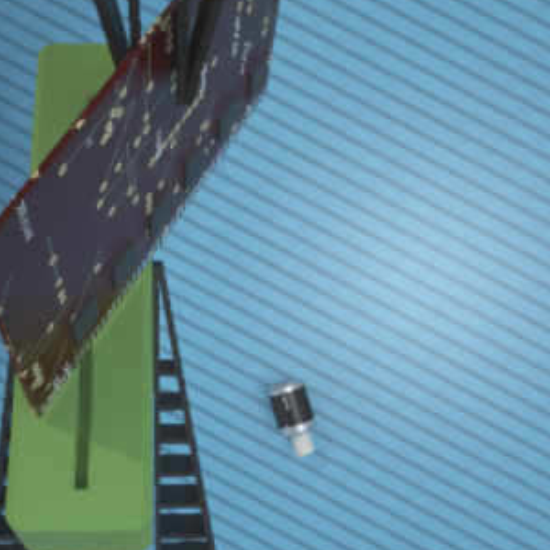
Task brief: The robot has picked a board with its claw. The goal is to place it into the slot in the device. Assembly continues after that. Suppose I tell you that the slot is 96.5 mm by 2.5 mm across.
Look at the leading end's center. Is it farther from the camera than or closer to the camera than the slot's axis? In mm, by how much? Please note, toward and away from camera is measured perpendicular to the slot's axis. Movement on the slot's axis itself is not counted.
farther, 5.3 mm
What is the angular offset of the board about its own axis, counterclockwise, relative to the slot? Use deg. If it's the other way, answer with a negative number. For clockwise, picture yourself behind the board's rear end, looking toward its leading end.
-31
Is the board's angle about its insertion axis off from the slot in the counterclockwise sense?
No.
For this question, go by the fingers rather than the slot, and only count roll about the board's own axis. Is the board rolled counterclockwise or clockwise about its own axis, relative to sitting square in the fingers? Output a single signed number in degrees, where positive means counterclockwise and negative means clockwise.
-31
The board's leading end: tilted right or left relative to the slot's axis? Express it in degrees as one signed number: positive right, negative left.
0
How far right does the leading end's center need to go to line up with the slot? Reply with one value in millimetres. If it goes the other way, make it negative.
-16.2
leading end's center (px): [160, 239]
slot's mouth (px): [88, 271]
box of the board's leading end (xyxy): [40, 98, 260, 409]
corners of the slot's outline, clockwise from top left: [89, 102], [99, 102], [87, 479], [74, 479]
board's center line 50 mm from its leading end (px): [158, 79]
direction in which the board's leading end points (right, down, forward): [-0.01, 0.42, 0.91]
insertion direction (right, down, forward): [-0.01, 0.42, 0.91]
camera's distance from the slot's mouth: 18.7 cm
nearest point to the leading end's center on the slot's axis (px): [87, 266]
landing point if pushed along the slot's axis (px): [160, 245]
